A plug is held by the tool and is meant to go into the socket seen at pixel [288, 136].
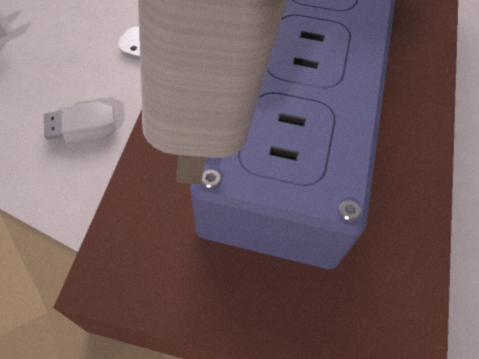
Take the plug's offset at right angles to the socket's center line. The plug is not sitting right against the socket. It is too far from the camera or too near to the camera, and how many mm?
Too near to the camera, by 17 mm.
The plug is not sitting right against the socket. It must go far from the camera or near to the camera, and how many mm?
Far from the camera, by 17 mm.
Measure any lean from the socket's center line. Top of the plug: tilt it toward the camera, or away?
Toward
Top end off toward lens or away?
away
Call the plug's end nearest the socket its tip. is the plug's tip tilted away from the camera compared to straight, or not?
no
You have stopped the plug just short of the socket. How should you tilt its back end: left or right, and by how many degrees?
Left, 7°
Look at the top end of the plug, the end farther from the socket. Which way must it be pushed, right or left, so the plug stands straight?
Left
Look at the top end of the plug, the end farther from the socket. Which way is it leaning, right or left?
Right
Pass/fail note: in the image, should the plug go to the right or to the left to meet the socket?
To the right
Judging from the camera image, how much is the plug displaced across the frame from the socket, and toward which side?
27 mm toward the left
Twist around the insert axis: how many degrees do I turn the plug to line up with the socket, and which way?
15°, clockwise
